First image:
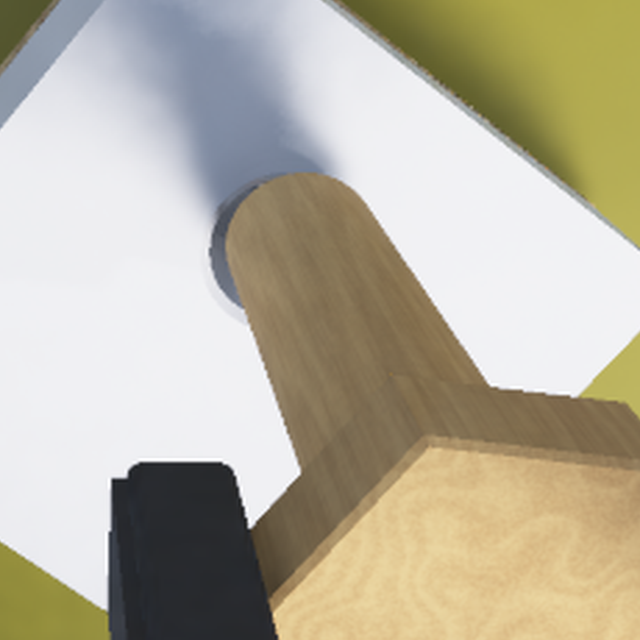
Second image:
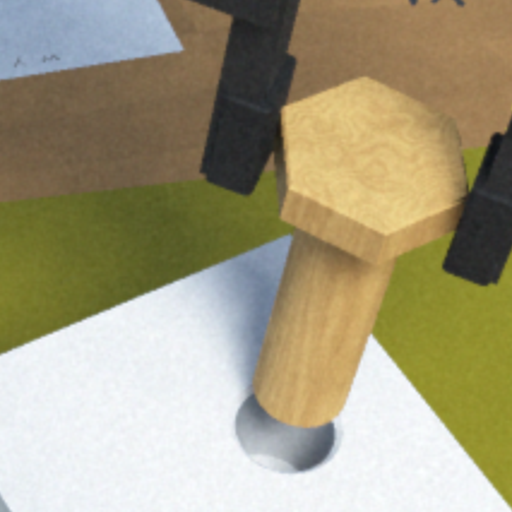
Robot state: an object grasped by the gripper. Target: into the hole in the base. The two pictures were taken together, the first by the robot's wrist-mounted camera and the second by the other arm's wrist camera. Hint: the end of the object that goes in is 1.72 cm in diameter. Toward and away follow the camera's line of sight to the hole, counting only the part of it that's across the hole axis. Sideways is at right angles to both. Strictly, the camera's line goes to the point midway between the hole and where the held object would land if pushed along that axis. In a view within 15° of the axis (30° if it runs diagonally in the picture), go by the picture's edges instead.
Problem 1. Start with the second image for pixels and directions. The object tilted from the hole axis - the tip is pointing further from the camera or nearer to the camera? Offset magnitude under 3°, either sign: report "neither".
neither
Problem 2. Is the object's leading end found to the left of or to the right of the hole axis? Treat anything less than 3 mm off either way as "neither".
neither
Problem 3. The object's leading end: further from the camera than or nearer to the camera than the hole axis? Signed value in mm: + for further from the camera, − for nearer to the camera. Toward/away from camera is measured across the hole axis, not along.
4.2
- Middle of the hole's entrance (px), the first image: (287, 254)
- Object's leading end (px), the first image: (301, 243)
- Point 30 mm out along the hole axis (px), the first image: (348, 385)
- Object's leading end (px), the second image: (300, 387)
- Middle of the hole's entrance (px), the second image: (286, 425)
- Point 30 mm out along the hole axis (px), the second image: (317, 325)
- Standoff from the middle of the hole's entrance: 6.5 mm
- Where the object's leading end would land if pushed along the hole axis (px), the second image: (293, 407)
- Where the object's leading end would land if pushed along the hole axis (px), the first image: (290, 221)
